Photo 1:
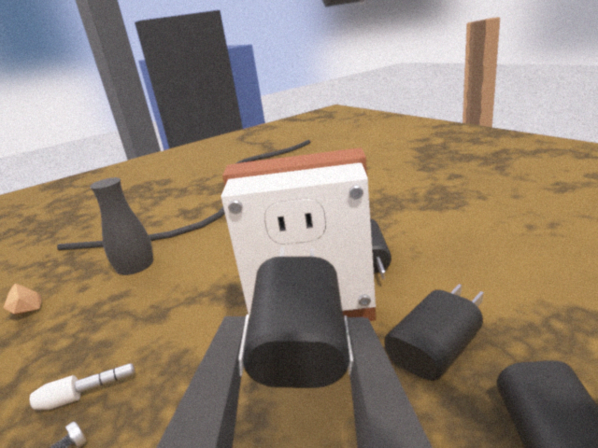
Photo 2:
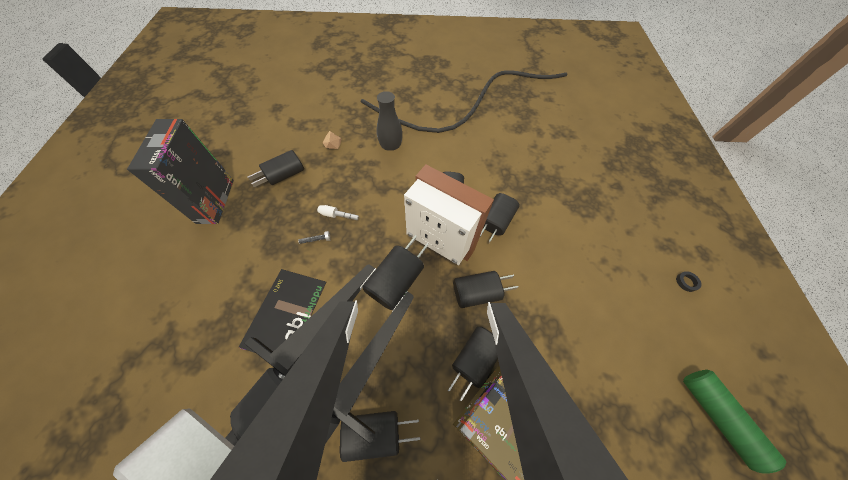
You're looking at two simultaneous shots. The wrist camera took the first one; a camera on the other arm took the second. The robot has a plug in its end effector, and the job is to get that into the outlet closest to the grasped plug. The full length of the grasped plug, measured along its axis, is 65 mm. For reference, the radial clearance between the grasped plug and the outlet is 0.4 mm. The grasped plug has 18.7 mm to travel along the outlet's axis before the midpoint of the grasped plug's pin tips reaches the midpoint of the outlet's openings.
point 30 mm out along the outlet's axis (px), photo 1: (294, 255)
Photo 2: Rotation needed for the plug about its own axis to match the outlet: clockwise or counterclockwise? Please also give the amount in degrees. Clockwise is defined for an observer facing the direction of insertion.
counterclockwise, 8.2 deg
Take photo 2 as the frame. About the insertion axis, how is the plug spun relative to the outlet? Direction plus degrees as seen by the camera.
CW 8.2°
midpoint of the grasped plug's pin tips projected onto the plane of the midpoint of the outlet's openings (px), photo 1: (297, 233)
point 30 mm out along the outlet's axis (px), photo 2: (414, 246)
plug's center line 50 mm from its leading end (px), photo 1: (296, 331)
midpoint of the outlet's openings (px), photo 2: (433, 222)
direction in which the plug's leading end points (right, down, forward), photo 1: [0.00, -0.45, 0.89]
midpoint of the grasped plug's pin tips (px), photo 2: (421, 240)
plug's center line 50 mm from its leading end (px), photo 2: (388, 284)
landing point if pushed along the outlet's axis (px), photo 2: (432, 225)
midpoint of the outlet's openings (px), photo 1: (295, 222)
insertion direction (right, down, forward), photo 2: [0.55, -0.73, 0.40]
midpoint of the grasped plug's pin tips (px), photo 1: (297, 253)
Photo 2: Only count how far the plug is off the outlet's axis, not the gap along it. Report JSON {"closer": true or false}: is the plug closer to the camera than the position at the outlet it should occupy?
{"closer": false}
